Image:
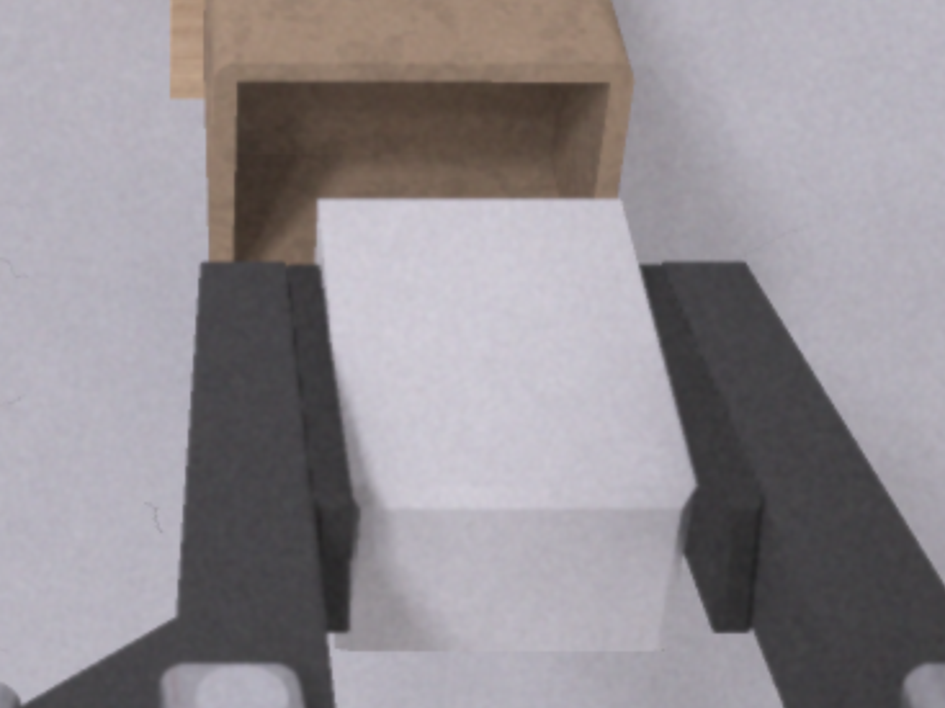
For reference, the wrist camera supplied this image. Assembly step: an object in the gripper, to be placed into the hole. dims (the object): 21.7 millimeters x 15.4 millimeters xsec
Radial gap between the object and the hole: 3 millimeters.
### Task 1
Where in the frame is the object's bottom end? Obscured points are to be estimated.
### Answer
(460, 269)

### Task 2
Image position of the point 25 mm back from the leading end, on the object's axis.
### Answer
(505, 539)

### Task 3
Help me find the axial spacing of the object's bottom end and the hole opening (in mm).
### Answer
7.4 mm

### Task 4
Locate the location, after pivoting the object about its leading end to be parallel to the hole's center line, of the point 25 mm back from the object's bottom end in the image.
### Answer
(504, 539)

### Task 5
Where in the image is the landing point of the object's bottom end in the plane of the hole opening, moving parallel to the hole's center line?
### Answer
(449, 203)

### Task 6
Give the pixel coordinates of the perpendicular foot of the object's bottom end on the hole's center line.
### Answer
(424, 258)

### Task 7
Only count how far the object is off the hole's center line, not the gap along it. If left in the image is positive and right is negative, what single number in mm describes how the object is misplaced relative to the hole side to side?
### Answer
-2.4 mm

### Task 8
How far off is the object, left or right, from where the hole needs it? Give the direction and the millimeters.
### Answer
2.4 mm right

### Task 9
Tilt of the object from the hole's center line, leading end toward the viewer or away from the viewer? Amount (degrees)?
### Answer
0°

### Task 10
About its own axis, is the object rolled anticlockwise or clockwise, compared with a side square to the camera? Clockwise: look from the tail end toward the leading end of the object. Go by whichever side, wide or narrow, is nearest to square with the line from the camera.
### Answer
Clockwise

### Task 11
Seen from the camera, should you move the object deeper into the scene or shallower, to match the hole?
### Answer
Shallower
